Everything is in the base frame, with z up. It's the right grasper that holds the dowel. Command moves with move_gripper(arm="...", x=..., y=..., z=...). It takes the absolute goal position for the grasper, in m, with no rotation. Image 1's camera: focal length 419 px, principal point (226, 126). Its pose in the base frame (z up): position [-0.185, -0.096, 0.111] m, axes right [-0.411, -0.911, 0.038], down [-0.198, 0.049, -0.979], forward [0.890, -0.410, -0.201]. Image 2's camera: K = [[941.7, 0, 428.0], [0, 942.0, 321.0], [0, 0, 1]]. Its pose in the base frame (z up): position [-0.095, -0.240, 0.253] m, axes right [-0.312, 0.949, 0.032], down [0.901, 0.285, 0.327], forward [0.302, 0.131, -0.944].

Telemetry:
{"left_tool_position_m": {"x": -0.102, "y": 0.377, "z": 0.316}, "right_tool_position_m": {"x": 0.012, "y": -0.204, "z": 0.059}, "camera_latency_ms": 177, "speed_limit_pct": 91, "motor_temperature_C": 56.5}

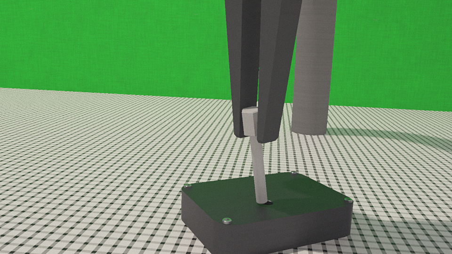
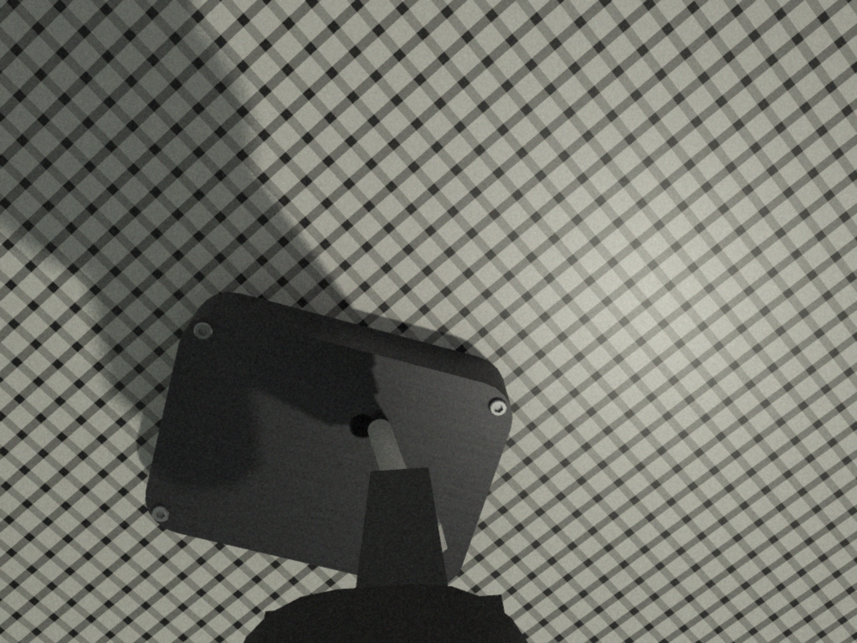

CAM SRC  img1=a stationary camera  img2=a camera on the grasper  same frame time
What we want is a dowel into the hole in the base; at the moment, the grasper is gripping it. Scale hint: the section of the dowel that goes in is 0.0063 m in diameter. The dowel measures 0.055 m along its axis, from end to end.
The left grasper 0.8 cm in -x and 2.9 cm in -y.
move_gripper(arm="left", x=-0.110, y=0.348, z=0.316)
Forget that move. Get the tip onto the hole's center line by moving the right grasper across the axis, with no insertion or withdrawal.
move_gripper(arm="right", x=0.013, y=-0.208, z=0.059)
